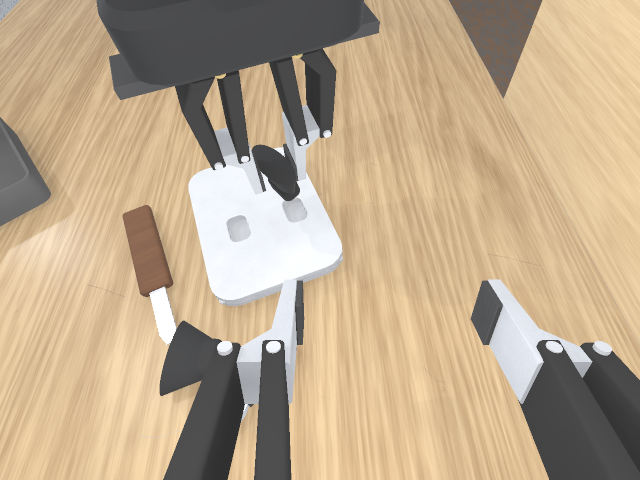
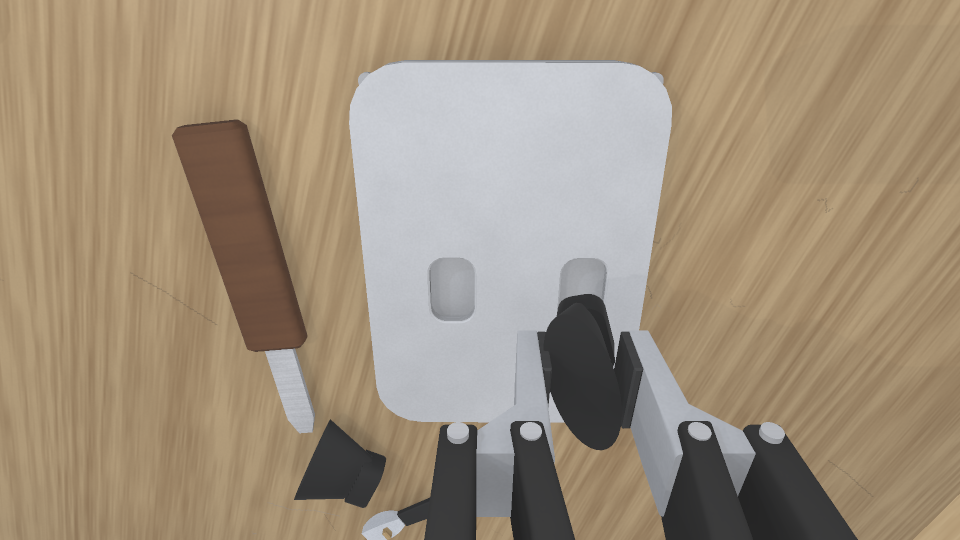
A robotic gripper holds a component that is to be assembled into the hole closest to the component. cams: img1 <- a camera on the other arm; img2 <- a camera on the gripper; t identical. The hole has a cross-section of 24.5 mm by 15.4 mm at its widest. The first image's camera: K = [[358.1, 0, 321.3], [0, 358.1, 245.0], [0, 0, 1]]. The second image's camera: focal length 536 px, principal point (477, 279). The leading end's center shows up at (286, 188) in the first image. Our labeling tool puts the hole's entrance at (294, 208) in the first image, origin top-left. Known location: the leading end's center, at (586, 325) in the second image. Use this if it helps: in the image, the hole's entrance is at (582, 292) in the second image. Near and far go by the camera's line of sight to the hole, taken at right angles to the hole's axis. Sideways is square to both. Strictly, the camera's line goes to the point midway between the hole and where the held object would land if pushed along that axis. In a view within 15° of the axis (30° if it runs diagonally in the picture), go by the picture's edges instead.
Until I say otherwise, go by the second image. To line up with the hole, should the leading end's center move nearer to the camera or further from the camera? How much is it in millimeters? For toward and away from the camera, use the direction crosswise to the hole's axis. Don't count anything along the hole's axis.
1.7 mm further
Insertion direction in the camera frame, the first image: [0.07, 0.55, 0.83]
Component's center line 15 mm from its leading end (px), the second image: (584, 355)
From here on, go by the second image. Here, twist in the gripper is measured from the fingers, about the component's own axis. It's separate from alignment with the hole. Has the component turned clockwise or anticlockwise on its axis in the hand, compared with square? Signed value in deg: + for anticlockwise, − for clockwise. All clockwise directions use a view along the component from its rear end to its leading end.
18
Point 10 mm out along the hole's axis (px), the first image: (292, 200)
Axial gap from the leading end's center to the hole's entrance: 23.3 mm
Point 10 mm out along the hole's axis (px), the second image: (587, 306)
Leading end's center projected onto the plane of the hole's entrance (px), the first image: (290, 209)
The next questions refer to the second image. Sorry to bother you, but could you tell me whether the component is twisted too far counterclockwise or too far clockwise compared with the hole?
Counterclockwise
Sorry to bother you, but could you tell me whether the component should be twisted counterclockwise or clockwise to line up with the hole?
Clockwise
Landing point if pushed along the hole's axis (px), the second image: (574, 290)
